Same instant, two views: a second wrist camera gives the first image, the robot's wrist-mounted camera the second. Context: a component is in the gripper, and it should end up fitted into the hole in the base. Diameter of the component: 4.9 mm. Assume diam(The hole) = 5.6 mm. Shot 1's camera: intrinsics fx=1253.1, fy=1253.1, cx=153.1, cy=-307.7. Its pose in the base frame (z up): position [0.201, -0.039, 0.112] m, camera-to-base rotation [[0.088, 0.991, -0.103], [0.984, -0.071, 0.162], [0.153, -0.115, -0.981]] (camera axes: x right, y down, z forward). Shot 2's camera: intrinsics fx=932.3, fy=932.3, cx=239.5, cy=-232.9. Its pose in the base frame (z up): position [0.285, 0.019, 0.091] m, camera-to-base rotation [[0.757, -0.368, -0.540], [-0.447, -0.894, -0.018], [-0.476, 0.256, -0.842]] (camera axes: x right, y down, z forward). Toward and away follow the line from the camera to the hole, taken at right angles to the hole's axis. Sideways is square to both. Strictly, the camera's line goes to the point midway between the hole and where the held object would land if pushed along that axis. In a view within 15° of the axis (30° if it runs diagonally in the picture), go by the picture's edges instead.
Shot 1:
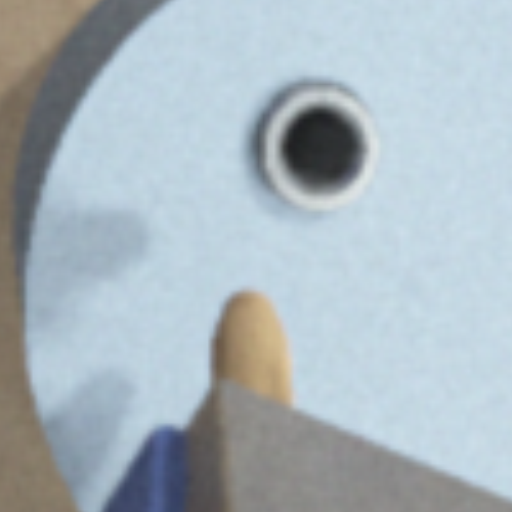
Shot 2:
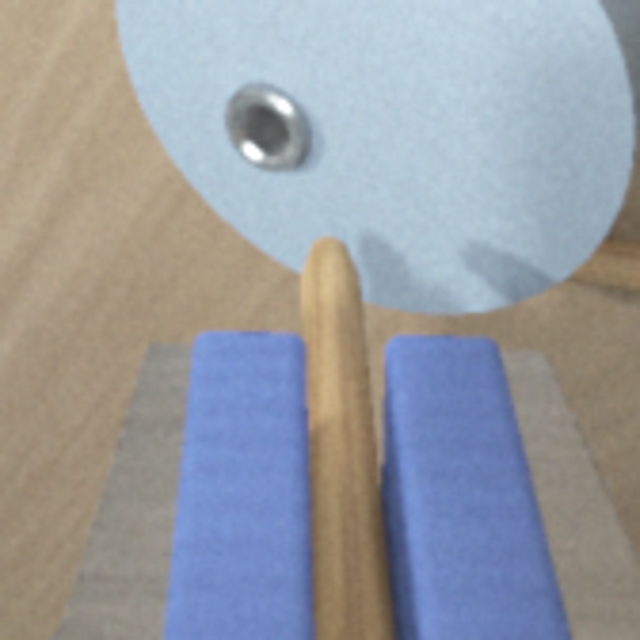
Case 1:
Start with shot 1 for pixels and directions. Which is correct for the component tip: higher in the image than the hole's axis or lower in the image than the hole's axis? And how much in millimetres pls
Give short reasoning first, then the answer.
Tip at (248, 310), hole at (322, 149)
Gap along the axis ≈ 7.4 mm
Pushed straight in, it lands at (224, 271)
Its miss has a component of 117.5 px toward the bottom of the picture
Scale that way ≈ 14.84 px/mm
Offset = 117.5 / 14.84 = 7.9 mm
Answer: Lower, 7.9 mm
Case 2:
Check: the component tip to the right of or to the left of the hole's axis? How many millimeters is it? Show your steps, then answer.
Tip at (248, 310), hole at (322, 149)
Gap along the axis ≈ 7.4 mm
Pushed straight in, it lands at (224, 271)
Its miss has a component of 99.4 px to the left
Scale that way ≈ 13.89 px/mm
Offset = 99.4 / 13.89 = 7.2 mm
Answer: Left, 7.2 mm
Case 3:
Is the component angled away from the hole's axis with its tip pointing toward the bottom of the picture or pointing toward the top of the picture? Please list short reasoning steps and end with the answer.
Tip at (248, 310)
10 mm back along its center line: (253, 446)
If it were straight, that would be at (289, 376)
The difference has a component of 75.2 px toward the bottom of the picture
At about 18.98 px/mm, that's 75.2 / 18.98 = 4.0 mm
Its back end leans asin(4.0 / 10) = 24° that way, so its tip points toward the top of the picture
Answer: Up
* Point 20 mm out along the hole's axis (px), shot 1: (425, 236)
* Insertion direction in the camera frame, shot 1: [-0.15, 0.12, 0.98]
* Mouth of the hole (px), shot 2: (262, 133)
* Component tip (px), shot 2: (328, 251)
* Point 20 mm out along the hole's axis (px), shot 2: (146, 282)
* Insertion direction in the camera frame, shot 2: [0.48, -0.26, 0.84]
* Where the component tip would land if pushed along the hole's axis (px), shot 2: (360, 196)
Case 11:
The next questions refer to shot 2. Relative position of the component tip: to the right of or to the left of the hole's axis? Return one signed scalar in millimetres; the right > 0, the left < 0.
10.5
